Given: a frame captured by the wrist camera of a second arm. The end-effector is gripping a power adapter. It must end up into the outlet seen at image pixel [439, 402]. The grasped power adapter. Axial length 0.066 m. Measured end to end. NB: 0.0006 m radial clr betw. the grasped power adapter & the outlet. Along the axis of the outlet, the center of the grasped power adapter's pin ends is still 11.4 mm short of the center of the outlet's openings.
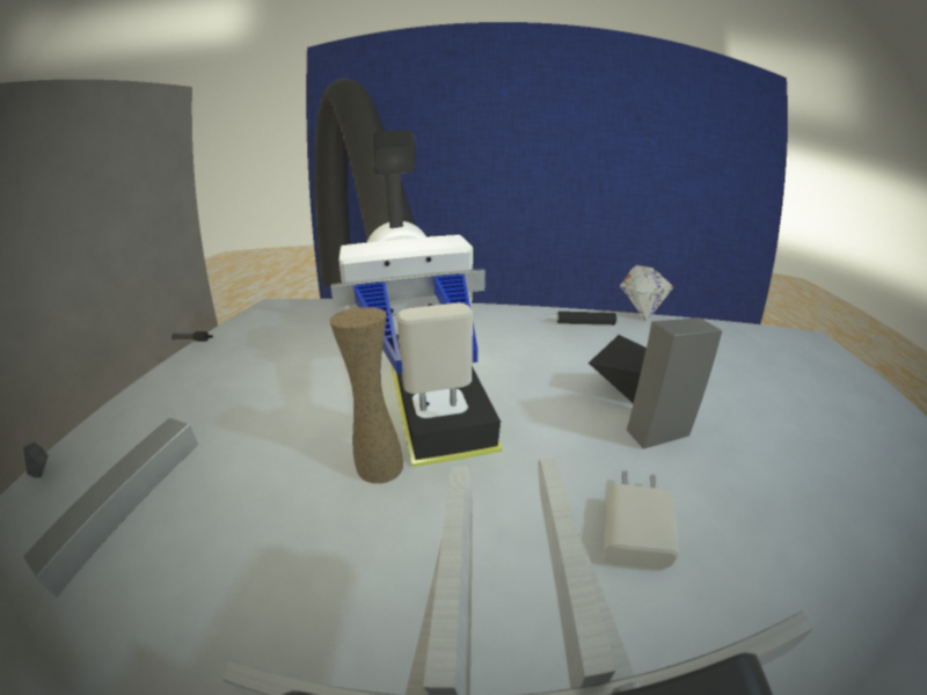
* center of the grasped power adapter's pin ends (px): [438, 407]
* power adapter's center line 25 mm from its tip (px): [437, 374]
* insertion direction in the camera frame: [-0.02, 0.86, 0.51]
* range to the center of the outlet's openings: 26.0 cm
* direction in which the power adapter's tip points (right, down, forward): [-0.01, 0.86, 0.52]
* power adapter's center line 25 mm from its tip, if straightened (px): [437, 374]
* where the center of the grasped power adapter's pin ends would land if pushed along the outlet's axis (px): [438, 420]

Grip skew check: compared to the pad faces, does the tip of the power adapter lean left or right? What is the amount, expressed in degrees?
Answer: 0°

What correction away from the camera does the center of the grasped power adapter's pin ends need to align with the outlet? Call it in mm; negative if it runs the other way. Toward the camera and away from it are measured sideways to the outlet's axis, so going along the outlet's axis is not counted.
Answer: 19

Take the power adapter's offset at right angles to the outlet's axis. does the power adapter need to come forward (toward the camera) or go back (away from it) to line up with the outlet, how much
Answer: back, 19 mm
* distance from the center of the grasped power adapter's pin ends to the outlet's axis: 19 mm
